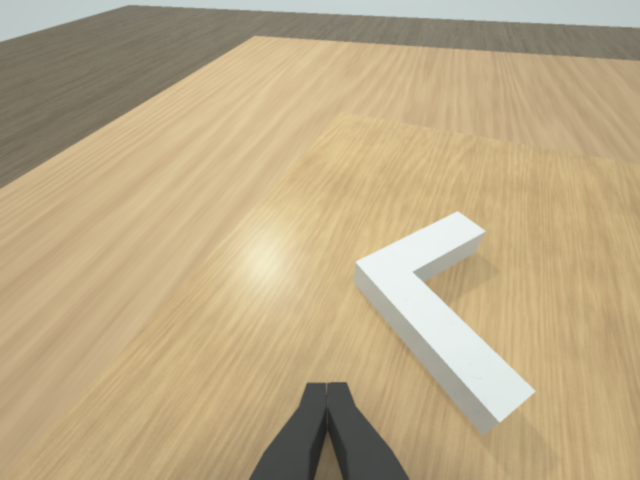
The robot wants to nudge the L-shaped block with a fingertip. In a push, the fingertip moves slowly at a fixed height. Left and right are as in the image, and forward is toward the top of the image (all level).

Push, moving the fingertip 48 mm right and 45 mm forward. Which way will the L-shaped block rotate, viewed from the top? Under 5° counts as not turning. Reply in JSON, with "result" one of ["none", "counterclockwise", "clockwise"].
{"result": "none"}

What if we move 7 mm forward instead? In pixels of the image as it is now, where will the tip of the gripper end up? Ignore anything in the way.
(326, 376)
